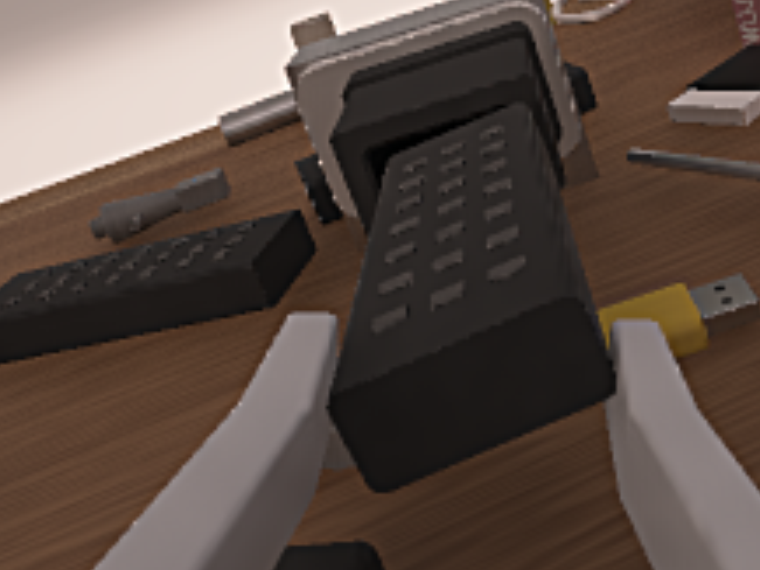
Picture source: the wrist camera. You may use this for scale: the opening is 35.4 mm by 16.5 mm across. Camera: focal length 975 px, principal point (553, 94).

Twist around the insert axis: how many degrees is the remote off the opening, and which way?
5°, counterclockwise

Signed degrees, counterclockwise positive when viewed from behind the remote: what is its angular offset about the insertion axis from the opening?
+5

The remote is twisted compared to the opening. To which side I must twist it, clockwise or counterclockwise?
Clockwise

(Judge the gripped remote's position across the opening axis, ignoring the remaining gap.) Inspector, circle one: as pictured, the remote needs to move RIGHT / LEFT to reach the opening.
Left

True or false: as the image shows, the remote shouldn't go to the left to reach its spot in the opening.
False

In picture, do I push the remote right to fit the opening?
No

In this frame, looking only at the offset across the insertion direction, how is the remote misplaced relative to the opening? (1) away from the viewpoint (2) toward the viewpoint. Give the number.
2

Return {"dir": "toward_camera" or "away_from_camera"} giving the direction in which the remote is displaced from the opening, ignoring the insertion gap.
{"dir": "toward_camera"}

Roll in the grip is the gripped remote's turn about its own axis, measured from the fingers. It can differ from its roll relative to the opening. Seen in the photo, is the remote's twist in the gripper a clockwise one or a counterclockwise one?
It's a counterclockwise twist.

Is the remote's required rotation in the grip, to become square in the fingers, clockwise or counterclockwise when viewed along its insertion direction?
Clockwise

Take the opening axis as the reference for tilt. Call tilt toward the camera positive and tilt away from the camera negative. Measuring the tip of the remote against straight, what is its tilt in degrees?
-3°

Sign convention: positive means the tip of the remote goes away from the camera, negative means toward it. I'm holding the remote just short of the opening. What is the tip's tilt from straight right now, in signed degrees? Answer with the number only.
3
